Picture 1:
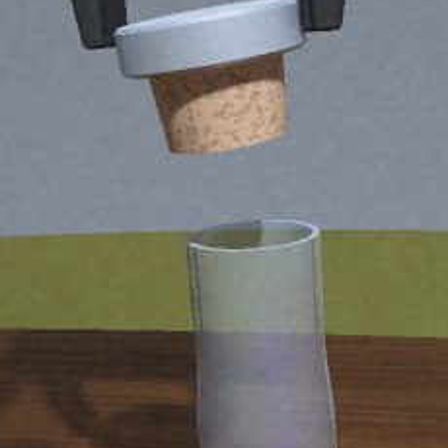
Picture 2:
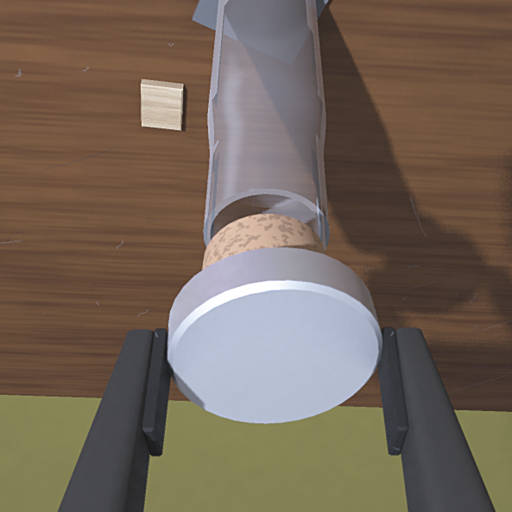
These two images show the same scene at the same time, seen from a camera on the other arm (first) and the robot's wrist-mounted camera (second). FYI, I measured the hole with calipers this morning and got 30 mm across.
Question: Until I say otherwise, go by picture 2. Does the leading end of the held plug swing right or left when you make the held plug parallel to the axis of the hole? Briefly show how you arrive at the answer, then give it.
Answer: Leading end at (264, 262)
20 mm back along its center line: (272, 329)
If it were straight, that would be at (264, 335)
The difference has a component of 8.2 px right
At about 5.0 px/mm, that's 8.2 / 5.0 = 1.6 mm
Its rear end leans asin(1.6 / 20) = 5° that way, so its leading end points left
Final answer: Right
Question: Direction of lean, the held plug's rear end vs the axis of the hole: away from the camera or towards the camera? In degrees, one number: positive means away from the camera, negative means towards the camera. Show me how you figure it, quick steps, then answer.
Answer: If it were straight, the held plug would be seen about 47° from end-on
It's seen about 42° from end-on
Its rear end leans 47 - 42 = 5° towards the camera, so its leading end points away from the camera
Final answer: -5
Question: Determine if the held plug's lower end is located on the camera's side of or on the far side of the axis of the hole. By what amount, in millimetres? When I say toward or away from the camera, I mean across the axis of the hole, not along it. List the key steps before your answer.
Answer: Picture 2: leading end at (264, 262), hole at (266, 236)
Picture 1: leading end at (228, 138), hole at (252, 234)
Let g be the gap along the axis, d the offset away from picture 2's camera, and s the offset to the right in picture 2
s ≈ -0.5 mm
In picture 2 it looks 5.7 mm out along the axis: 0.7 g + 0.71 d = 5.7
In picture 1 it looks 22.0 mm out along the axis: 0.98 g + 0.21 d + 0.05 s = 22.0
Solving: g = 26.3 mm, d = -17.9 mm
Final answer: Camera's side, 17.9 mm
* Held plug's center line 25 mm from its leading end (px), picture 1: (208, 28)
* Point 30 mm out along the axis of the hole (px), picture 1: (244, 114)
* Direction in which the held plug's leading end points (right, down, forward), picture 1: [0.15, 0.87, 0.46]
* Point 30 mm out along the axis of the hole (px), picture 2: (266, 326)
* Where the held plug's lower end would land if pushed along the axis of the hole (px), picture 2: (264, 183)
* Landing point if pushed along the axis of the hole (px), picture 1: (237, 252)
